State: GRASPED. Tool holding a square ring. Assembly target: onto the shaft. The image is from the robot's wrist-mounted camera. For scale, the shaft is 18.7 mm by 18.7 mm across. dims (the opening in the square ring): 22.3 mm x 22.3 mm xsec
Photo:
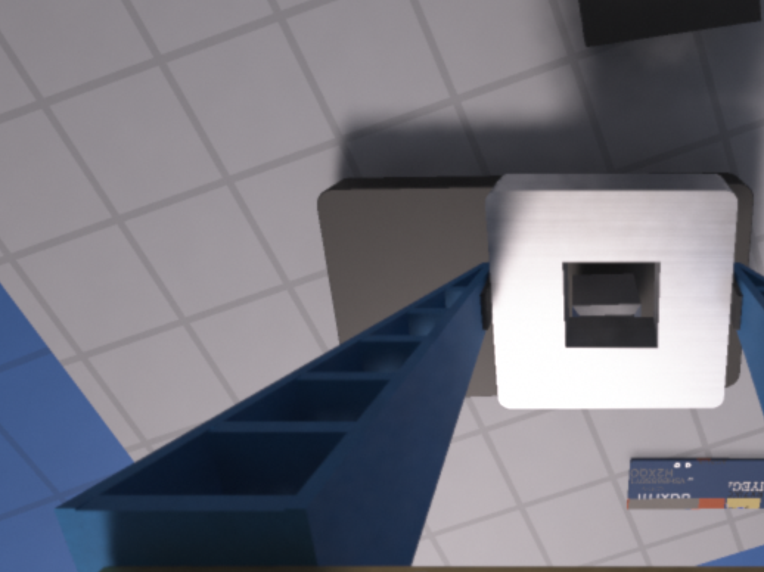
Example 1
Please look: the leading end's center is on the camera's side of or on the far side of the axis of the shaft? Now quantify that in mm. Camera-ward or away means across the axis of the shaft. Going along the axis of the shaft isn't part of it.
19 mm to the camera's side

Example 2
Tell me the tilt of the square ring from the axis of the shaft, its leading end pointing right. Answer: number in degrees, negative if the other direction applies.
+4

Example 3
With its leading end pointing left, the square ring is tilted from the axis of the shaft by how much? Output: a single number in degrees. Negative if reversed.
-4
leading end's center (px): [611, 278]
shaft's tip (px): [607, 339]
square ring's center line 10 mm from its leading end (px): [611, 294]
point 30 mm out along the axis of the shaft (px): [614, 402]
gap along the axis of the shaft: 3 mm
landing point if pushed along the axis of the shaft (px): [610, 273]
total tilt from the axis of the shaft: 4 degrees
